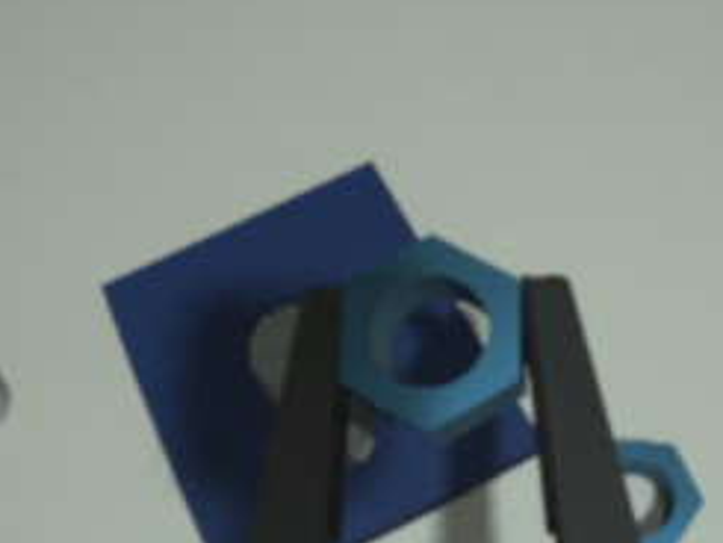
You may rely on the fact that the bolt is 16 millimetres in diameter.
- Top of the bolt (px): (293, 347)
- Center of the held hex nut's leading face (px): (443, 351)
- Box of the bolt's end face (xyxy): [250, 308, 336, 388]
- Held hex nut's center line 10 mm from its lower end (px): (433, 336)
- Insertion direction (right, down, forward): [0.05, 0.59, 0.81]
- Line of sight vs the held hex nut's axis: 15.7°
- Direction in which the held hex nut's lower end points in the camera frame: [0.18, 0.47, 0.86]
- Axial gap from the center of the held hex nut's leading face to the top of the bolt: 0.63 cm
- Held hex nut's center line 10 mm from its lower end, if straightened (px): (441, 327)
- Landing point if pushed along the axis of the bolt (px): (445, 365)
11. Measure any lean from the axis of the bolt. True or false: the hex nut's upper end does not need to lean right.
false
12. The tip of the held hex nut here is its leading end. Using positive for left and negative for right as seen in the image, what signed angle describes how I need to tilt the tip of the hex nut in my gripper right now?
9.1°
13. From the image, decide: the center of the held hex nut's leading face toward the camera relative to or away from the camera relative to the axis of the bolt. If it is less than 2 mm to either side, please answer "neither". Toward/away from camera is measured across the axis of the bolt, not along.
Toward
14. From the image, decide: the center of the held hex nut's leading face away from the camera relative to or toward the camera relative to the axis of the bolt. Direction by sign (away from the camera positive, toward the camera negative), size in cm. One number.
-1.05
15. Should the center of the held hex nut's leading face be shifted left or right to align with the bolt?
Left
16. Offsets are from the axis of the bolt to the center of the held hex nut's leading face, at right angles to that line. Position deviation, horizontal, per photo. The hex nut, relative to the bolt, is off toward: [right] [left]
Right
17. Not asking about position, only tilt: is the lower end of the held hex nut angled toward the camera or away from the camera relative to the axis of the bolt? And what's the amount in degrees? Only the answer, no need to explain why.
Away, 4.9°
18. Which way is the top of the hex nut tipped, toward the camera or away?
toward
